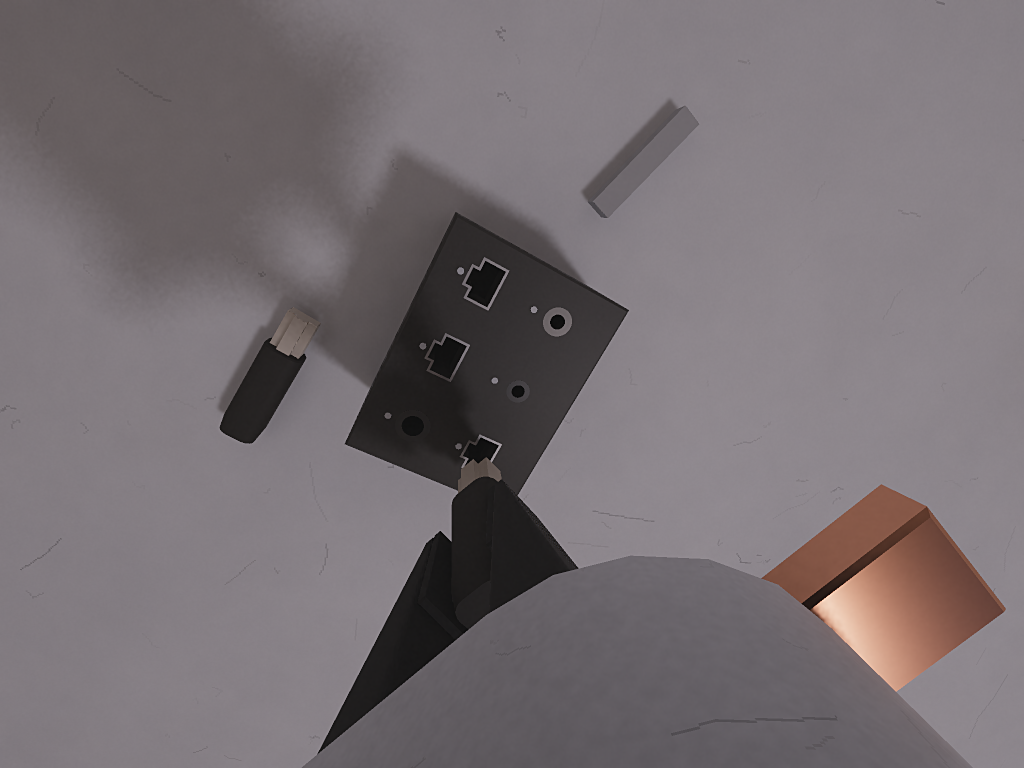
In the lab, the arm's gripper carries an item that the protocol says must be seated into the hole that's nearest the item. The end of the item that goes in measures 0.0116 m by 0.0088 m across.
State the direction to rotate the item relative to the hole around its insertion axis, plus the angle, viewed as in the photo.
counterclockwise, 21°

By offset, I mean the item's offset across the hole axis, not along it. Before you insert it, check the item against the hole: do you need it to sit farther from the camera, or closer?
Closer

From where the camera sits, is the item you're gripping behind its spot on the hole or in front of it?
Behind

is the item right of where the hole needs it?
no
